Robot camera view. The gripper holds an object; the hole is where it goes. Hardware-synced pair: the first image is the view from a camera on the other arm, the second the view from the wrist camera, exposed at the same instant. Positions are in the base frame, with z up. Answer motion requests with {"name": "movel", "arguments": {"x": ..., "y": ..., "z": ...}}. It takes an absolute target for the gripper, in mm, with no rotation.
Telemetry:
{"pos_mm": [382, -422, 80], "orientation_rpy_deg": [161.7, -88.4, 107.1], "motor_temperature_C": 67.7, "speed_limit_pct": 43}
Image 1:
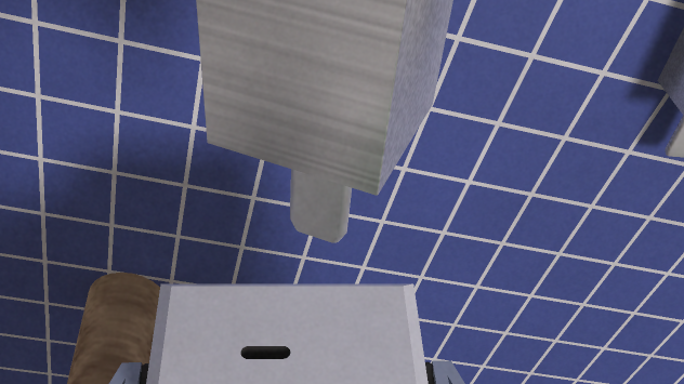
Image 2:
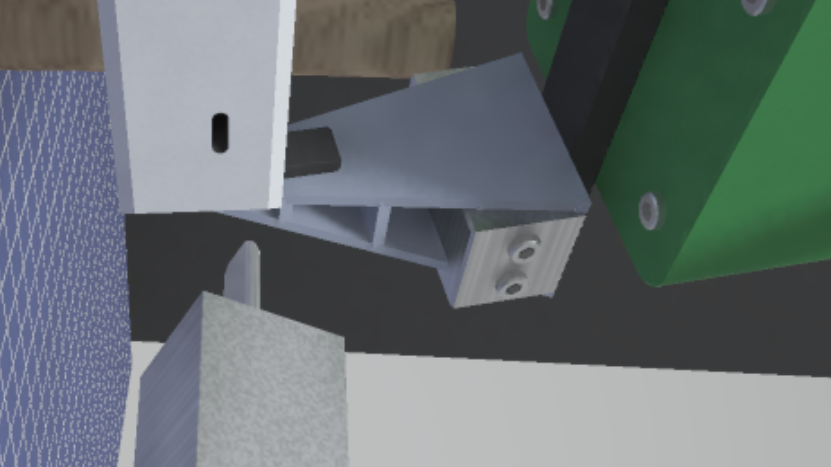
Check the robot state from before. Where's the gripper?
[382, -422, 80]
